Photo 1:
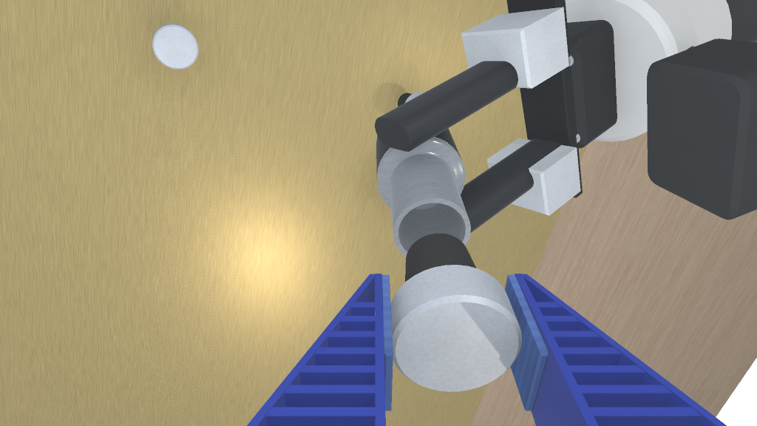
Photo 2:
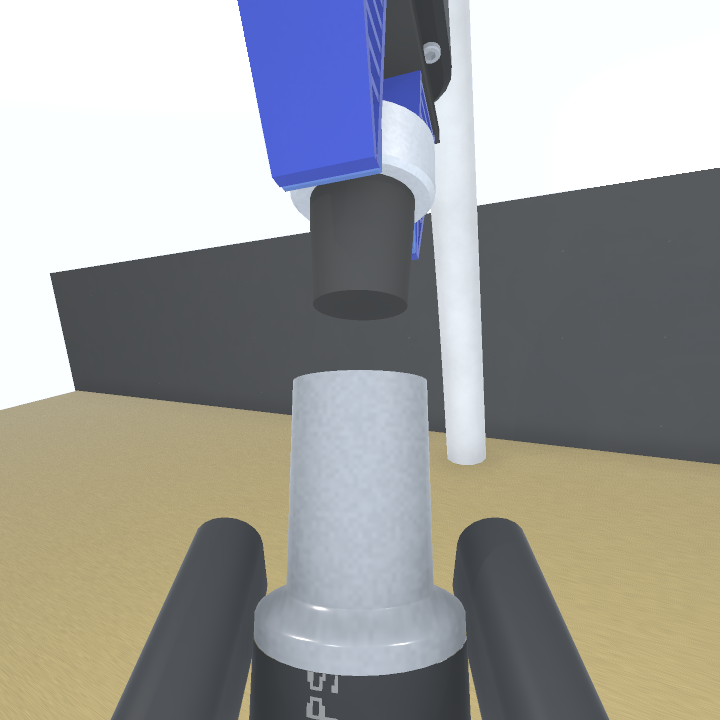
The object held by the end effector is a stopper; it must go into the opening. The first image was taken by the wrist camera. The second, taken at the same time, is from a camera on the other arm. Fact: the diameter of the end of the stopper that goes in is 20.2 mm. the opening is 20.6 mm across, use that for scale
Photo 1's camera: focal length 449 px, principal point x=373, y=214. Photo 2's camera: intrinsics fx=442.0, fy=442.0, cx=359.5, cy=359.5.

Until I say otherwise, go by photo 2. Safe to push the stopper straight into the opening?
Yes. It's lined up and straight, so guide it straight in.
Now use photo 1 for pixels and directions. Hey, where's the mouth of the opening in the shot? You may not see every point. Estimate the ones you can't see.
x=431, y=232
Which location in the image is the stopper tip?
x=437, y=260
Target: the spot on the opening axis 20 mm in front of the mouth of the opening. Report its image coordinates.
x=440, y=272
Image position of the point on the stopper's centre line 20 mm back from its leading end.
x=447, y=307
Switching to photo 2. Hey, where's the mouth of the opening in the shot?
x=360, y=382
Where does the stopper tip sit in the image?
x=360, y=306
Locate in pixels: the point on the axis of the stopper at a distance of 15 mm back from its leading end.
x=361, y=232
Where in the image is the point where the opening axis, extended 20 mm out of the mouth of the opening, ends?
x=360, y=277
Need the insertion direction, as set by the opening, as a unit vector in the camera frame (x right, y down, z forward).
[0.00, 0.98, -0.21]
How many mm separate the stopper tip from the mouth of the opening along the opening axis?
14.3 mm
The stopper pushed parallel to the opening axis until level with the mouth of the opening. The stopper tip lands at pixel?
x=360, y=382
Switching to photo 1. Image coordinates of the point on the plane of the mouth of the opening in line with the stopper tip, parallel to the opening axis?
x=431, y=232
